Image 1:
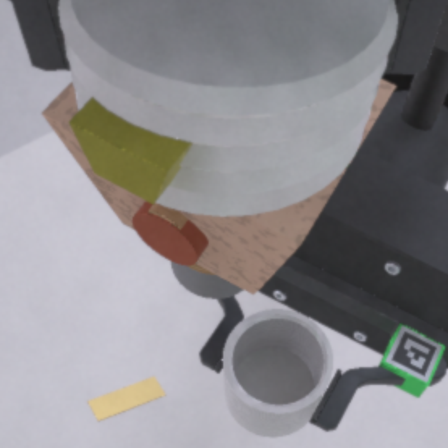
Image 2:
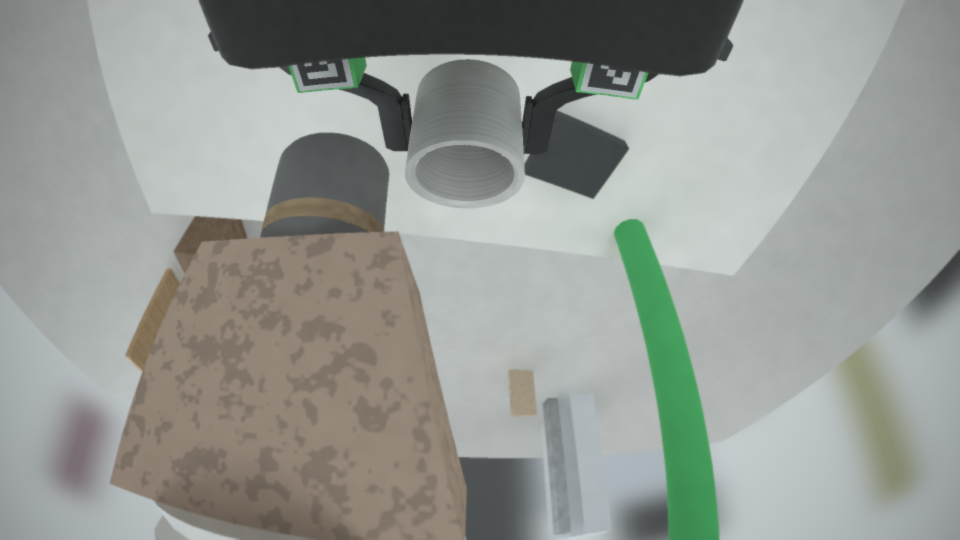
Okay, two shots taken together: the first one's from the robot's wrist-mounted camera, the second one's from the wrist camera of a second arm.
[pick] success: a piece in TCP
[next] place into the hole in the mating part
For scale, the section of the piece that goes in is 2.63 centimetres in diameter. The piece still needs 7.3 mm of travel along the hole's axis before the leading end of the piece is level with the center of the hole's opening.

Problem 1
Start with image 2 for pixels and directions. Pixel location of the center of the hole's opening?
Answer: [464, 178]
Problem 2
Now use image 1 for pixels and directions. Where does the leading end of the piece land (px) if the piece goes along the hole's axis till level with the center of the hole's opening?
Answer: [215, 271]
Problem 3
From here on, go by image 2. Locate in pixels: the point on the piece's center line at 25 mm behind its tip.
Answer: [318, 266]
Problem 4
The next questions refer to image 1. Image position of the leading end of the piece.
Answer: [215, 260]
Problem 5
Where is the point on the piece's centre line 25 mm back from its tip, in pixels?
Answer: [217, 215]
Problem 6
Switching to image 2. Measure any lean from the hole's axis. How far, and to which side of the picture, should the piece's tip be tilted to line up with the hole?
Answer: 3° to the right
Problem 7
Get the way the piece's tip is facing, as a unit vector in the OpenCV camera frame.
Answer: [-0.03, -0.93, 0.36]
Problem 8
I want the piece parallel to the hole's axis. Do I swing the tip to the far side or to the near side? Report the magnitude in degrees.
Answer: near side, 1°
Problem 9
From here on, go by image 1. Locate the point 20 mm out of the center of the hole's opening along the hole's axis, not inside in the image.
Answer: [283, 333]
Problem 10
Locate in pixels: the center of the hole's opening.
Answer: [278, 359]
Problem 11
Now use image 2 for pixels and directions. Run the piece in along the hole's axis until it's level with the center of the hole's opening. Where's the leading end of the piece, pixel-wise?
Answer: [340, 143]
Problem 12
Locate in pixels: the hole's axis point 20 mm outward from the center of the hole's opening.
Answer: [461, 246]
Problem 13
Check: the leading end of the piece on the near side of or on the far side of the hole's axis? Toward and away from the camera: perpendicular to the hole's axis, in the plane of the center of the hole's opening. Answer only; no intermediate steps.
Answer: near side
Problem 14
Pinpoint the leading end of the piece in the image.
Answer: [334, 167]
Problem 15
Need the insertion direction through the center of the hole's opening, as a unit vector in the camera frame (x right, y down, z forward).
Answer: [0.01, -0.94, 0.35]
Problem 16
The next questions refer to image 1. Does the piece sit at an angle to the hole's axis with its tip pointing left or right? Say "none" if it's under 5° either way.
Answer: none
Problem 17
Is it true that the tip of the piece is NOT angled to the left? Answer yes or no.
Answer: no
